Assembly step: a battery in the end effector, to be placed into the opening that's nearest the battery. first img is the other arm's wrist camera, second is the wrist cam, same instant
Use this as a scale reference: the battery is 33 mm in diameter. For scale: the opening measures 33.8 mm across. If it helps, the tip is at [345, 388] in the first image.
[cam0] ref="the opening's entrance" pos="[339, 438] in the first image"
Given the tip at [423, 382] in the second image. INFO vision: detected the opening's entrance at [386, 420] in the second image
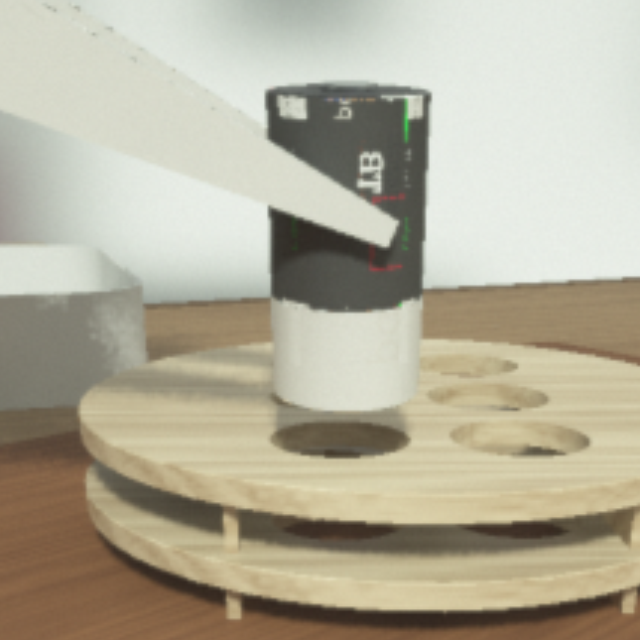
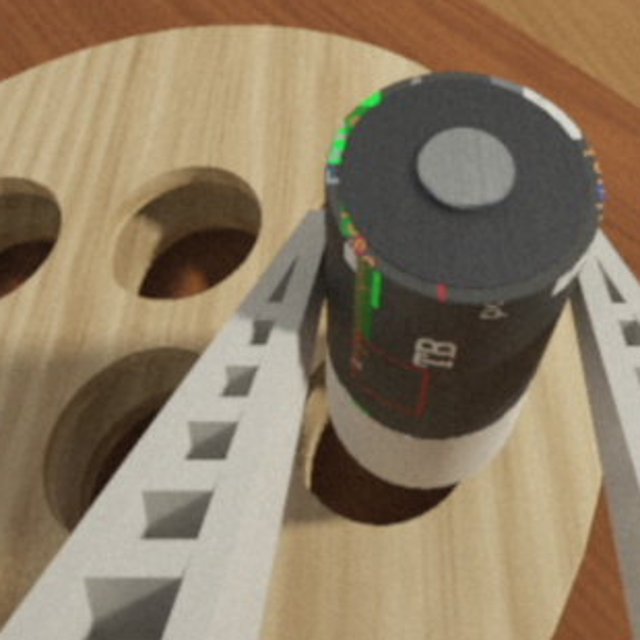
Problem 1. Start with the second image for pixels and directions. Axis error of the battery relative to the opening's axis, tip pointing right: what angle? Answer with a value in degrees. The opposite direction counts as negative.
-5.7
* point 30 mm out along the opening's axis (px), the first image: [340, 308]
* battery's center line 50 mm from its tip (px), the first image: [347, 149]
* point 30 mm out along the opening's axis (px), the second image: [376, 348]
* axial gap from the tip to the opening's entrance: 13.5 mm
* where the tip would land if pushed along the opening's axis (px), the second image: [425, 412]
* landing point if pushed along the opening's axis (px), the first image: [345, 446]
